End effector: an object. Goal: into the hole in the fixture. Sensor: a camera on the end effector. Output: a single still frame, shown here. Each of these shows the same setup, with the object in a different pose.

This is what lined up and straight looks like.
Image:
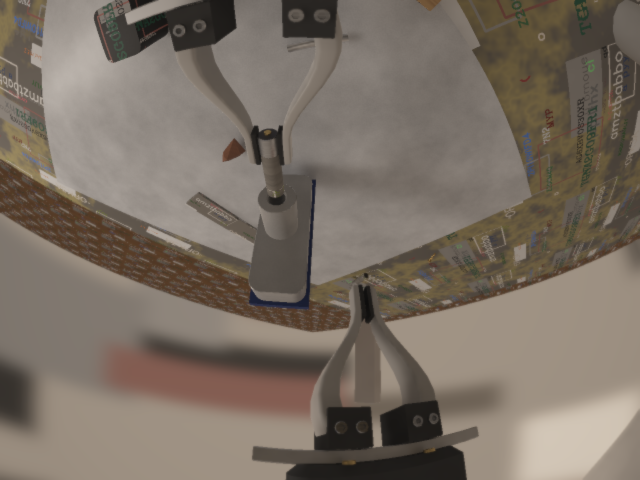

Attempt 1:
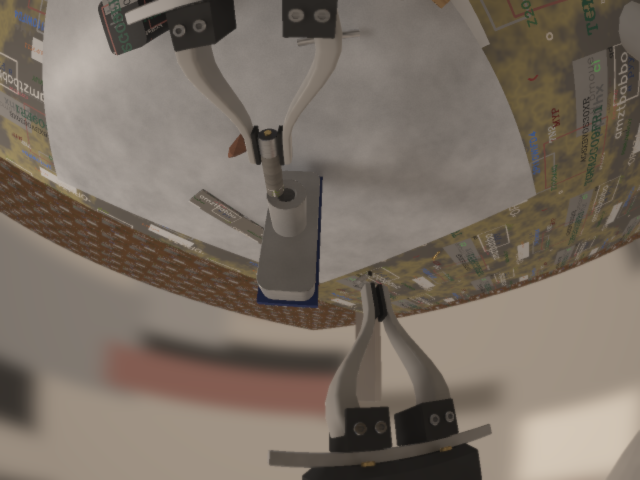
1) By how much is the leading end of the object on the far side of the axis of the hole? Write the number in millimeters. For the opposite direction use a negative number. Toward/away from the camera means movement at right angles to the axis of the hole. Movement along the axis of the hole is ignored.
+1.7
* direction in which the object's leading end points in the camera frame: [-0.05, 0.48, 0.87]

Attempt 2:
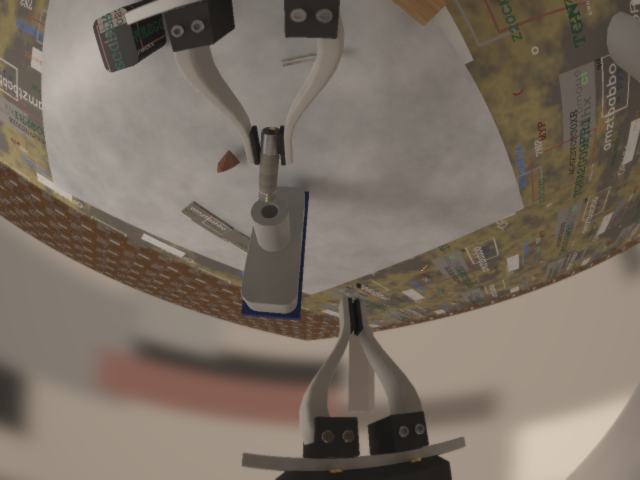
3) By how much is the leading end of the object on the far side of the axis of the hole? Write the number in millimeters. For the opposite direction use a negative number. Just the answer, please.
-0.1
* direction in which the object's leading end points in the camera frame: [-0.18, 0.65, 0.74]

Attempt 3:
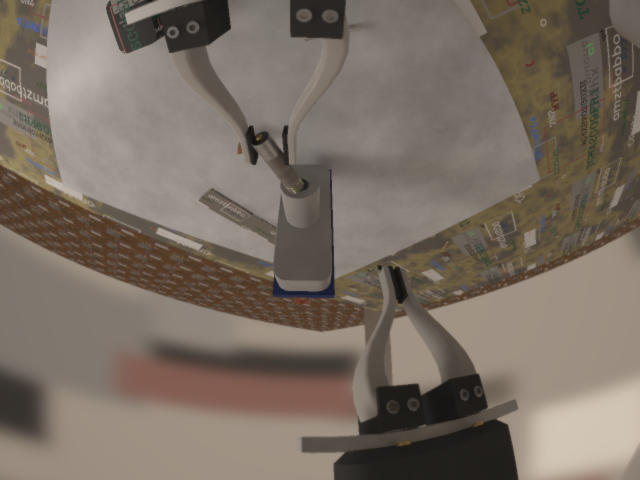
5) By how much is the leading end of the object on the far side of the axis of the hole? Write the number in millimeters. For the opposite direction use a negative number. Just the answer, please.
-4.3
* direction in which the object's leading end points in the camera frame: [0.33, 0.39, 0.86]

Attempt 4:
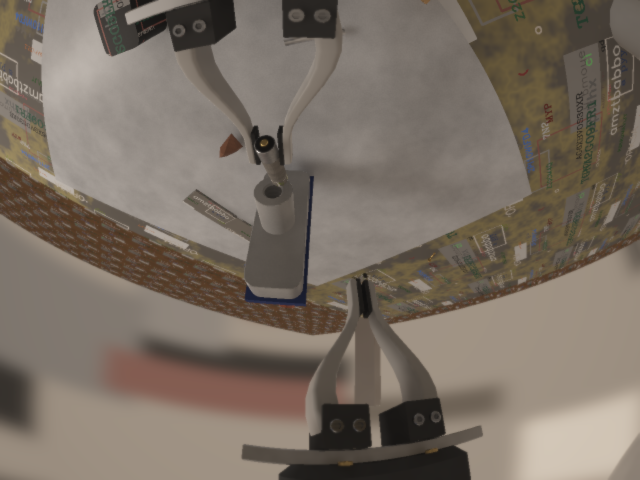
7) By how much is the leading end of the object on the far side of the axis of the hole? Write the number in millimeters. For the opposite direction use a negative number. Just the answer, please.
+6.3
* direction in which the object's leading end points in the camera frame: [0.02, 0.16, 0.99]

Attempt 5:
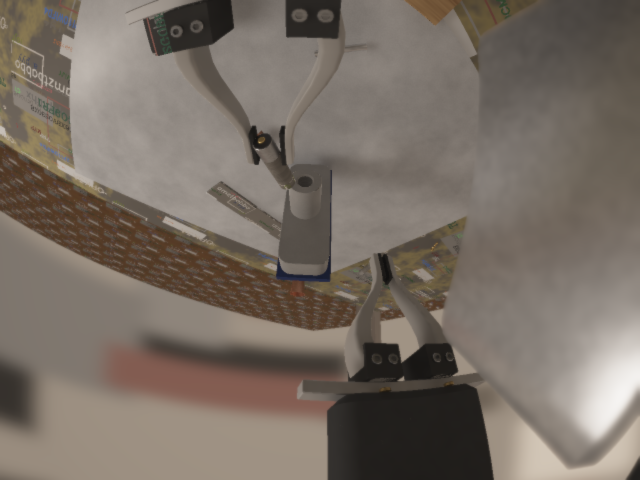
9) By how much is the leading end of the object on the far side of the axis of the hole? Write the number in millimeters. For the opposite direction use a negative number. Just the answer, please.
-19.1
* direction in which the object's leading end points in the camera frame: [0.17, 0.26, 0.95]

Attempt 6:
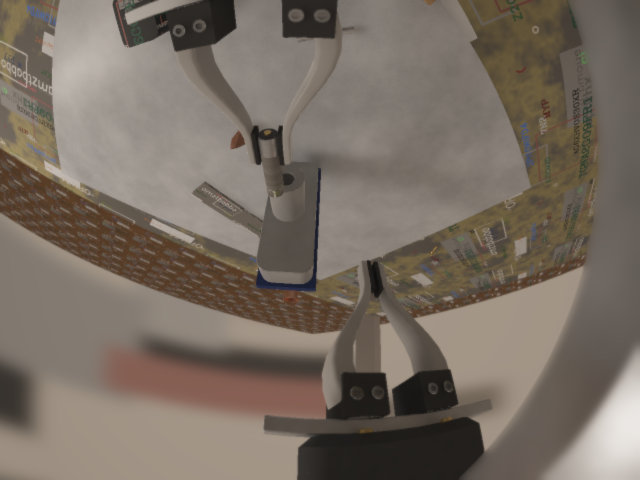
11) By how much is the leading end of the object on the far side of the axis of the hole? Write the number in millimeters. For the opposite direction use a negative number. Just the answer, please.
-12.3
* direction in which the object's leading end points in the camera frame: [-0.04, 0.50, 0.87]

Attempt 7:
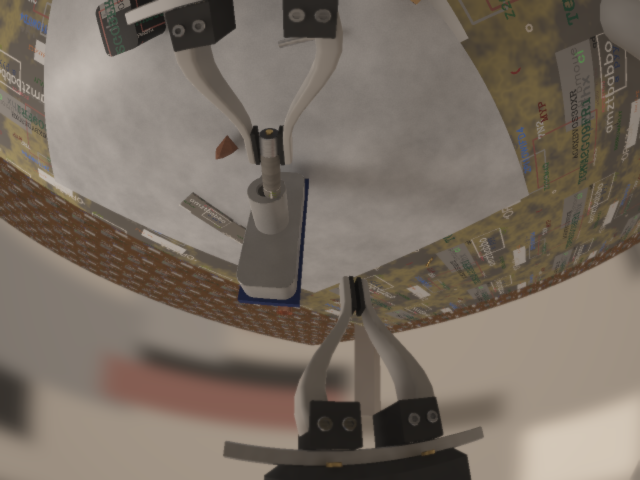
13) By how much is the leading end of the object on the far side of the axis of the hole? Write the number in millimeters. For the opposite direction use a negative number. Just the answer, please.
-4.3
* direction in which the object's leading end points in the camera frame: [-0.10, 0.52, 0.85]
